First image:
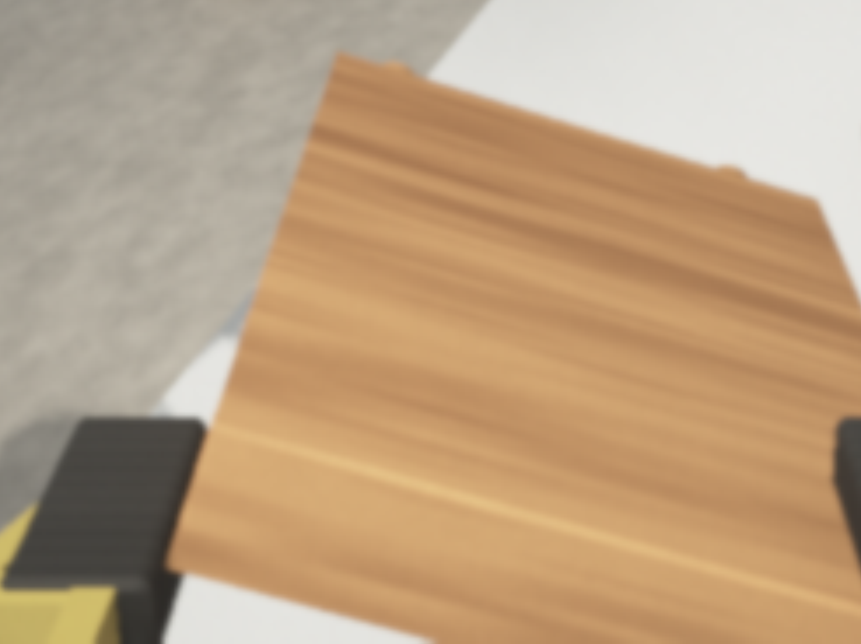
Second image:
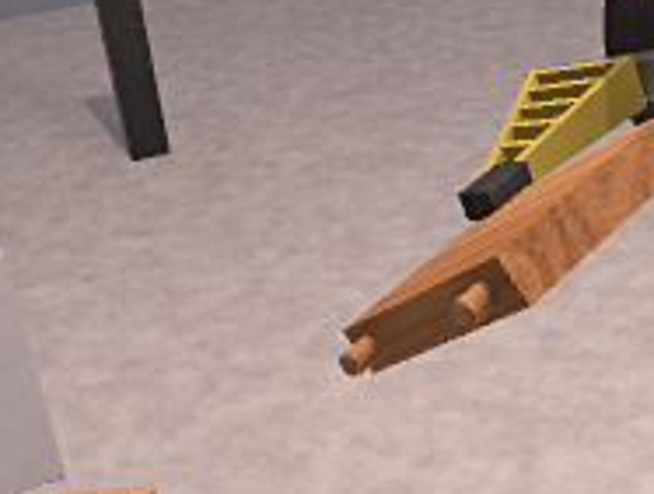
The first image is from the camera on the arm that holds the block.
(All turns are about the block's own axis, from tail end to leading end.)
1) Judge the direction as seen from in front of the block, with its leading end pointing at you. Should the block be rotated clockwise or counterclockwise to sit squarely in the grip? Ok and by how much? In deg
clockwise, 18 degrees

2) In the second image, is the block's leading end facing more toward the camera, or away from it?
toward

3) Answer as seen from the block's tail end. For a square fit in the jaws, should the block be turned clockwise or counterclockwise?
counterclockwise
